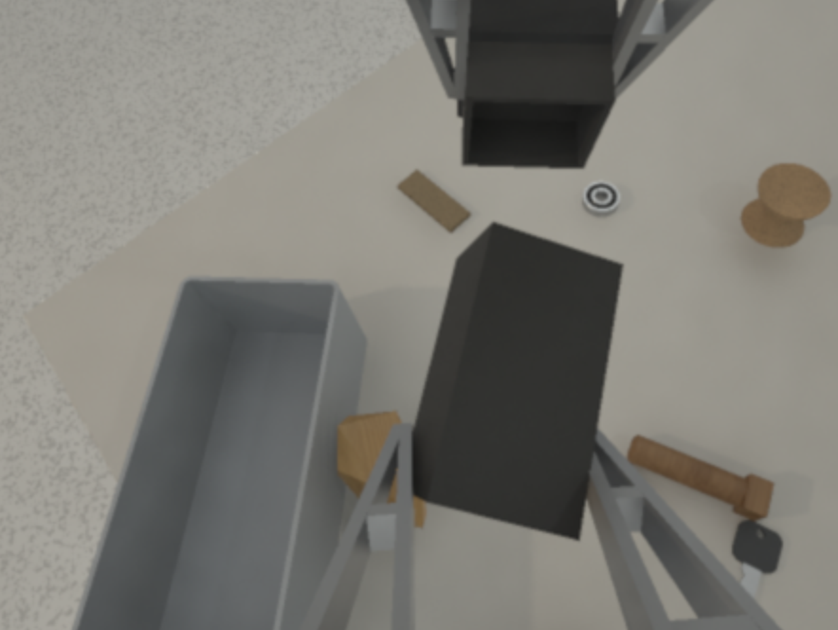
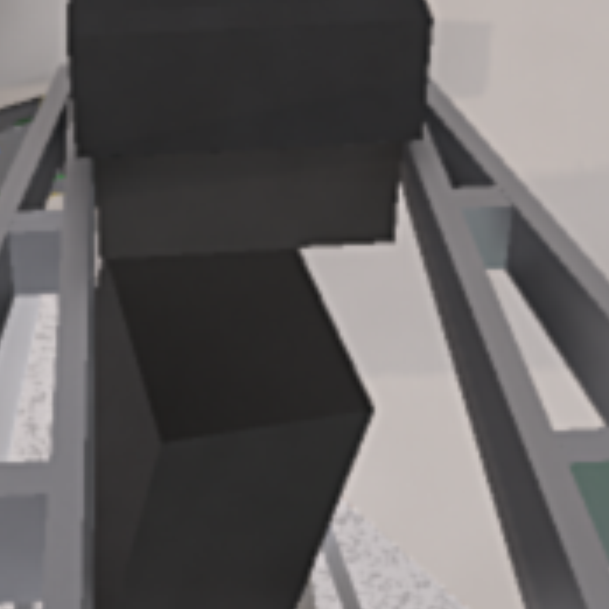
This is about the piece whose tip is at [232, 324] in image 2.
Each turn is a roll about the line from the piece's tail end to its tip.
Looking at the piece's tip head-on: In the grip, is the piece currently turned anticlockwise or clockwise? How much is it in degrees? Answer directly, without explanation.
Anticlockwise, 14°
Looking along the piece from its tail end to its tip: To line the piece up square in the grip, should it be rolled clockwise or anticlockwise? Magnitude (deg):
Anticlockwise, 14°
